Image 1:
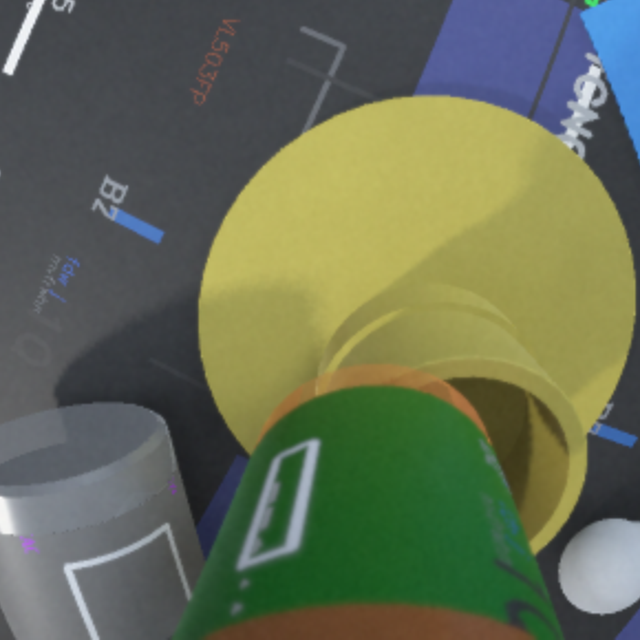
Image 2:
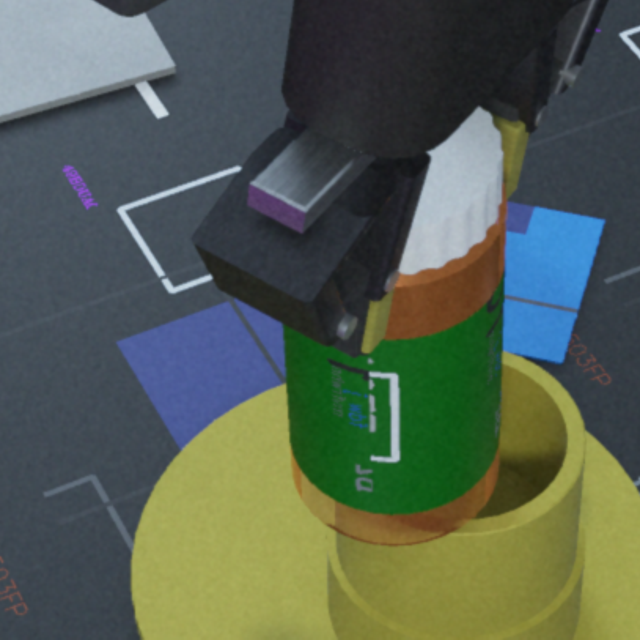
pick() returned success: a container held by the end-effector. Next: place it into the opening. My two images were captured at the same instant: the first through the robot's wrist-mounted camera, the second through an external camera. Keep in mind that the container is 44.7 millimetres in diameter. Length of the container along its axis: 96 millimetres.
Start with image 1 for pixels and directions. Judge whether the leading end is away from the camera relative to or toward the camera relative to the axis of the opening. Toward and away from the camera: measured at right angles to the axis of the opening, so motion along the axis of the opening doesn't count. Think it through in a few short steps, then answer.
Image 1: leading end at (371, 467), opening at (455, 485)
Image 2: leading end at (394, 467), opening at (460, 435)
Let g be the gap along the axis, d the offset away from image 1's camera, and s the offset to the right in image 1
s ≈ -14.9 mm
In image 1 it looks -8.6 mm out along the axis: 0.52 g + 0.85 d + 0.09 s = -8.6
In image 2 it looks -7.5 mm out along the axis: 0.65 g - 0.27 d + 0.71 s = -7.5
Solving: g = 0.9 mm, d = -9.1 mm
=> Toward
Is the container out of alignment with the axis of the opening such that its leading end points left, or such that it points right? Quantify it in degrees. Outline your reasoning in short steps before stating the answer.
Leading end at (371, 467)
30 mm back along its center line: (370, 557)
If it were straight, that would be at (377, 556)
The difference has a component of 7.6 px left
At about 6.8 px/mm, that's 7.6 / 6.8 = 1.1 mm
Its rear end leans asin(1.1 / 30) = 2° that way, so its leading end points right
=> 2° right
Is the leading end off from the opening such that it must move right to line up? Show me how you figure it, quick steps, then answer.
Leading end at (371, 467), opening at (455, 485)
Gap along the axis ≈ 0.9 mm
Pushed straight in, it lands at (371, 465)
Its miss has a component of 77.8 px left
Scale that way ≈ 5.23 px/mm
Offset = 77.8 / 5.23 = 14.9 mm
=> Yes
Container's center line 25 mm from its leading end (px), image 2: (393, 392)
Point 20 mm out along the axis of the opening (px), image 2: (462, 373)
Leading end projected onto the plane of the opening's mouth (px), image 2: (394, 469)
